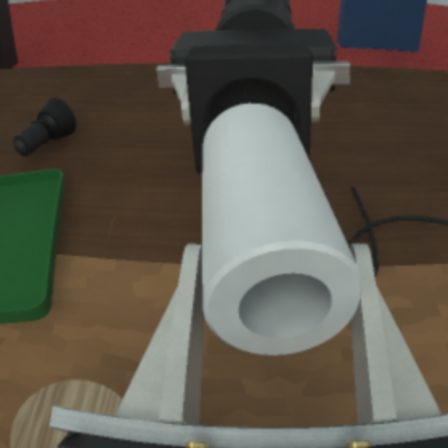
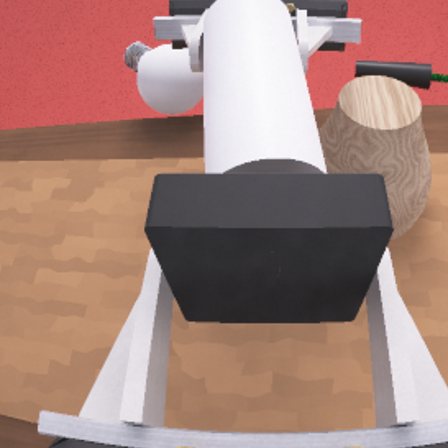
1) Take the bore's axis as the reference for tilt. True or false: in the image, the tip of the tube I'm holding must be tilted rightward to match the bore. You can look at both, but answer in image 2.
False

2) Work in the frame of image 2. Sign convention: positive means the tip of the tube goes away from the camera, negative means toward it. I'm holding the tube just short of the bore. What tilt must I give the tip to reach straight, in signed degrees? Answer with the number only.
-4

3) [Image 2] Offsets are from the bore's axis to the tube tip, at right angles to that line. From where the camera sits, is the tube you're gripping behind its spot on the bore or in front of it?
Behind

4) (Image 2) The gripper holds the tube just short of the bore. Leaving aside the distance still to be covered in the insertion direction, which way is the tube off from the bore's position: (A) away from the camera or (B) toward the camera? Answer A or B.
A

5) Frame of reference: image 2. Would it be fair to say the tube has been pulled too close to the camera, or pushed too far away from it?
pushed
